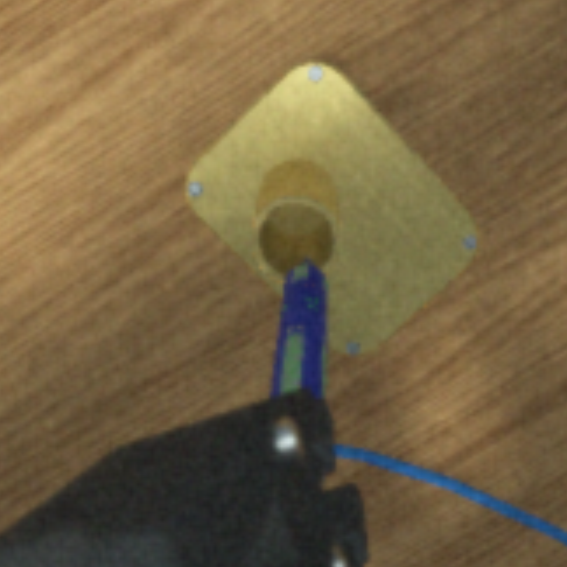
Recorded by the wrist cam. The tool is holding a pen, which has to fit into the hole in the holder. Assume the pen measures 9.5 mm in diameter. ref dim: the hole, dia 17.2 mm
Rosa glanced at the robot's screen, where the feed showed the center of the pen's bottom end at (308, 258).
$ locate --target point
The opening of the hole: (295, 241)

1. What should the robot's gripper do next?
Move the pen 2.7 mm to the left and 3.7 mm toward the top of the picture. Then guide it straight in.
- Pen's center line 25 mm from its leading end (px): (305, 290)
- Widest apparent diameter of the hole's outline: 74 px
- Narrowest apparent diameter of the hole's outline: 72 px
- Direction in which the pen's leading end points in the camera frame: [-0.06, -0.39, 0.92]
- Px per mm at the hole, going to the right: 4.3

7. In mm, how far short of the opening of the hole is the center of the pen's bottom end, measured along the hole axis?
Unclear from nearly end-on: probably 0 to 10 mm. A side view would settle it.
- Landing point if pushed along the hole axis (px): (308, 257)
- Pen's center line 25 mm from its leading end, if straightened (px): (307, 286)
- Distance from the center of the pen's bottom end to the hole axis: 4.6 mm
